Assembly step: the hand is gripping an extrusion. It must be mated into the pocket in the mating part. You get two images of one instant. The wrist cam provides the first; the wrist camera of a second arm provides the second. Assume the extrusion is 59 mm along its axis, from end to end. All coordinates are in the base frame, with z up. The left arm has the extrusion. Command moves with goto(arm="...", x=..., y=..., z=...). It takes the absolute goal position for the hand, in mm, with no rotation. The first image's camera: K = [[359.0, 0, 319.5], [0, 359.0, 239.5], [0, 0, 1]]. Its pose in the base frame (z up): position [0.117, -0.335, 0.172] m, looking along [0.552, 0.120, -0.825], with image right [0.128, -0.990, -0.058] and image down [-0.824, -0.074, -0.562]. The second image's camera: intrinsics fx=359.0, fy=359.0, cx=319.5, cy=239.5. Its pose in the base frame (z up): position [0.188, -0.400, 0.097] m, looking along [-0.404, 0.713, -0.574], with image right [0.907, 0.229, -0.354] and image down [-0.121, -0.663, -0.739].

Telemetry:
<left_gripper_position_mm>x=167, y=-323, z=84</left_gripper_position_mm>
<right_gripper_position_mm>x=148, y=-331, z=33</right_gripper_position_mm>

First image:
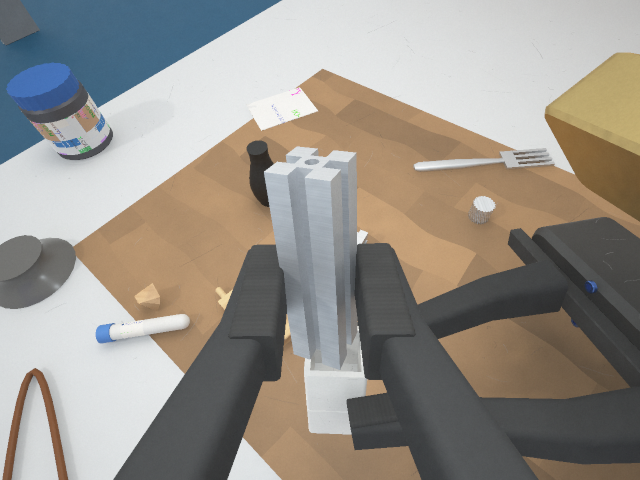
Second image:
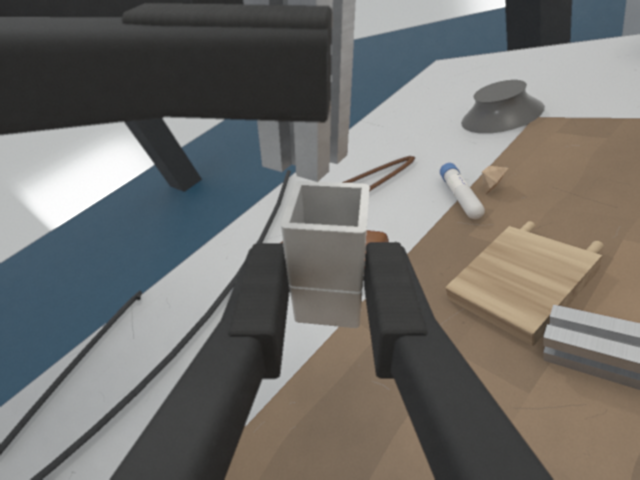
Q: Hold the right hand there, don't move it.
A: goto(arm="right", x=148, y=-331, z=33)
